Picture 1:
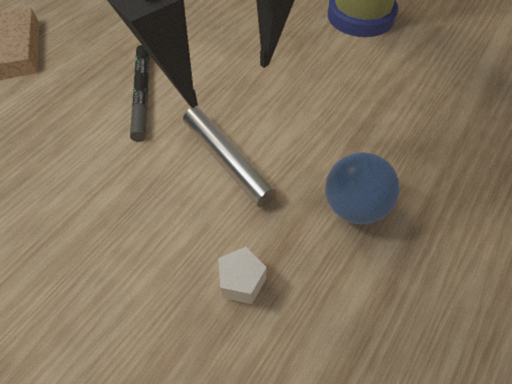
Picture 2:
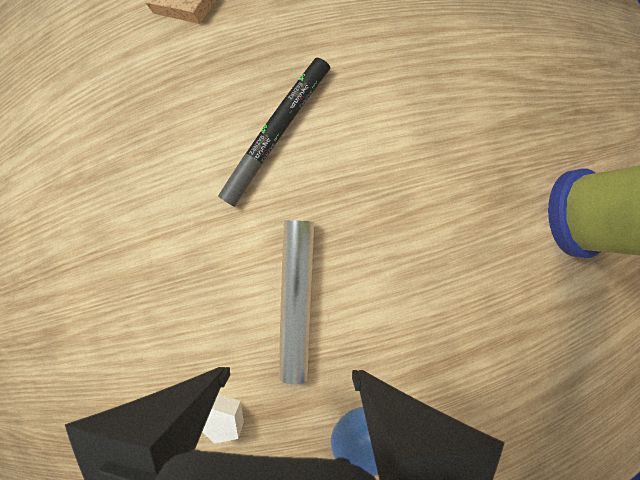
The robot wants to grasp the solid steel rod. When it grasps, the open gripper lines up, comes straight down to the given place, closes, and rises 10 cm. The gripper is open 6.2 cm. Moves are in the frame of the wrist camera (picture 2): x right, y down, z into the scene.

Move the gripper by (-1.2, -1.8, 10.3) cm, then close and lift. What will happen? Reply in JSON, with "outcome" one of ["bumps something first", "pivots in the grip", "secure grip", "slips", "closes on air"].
{"outcome": "secure grip"}

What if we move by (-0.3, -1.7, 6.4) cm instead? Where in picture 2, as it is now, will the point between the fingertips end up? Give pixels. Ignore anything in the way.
(294, 314)

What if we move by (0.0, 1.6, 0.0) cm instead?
(291, 401)
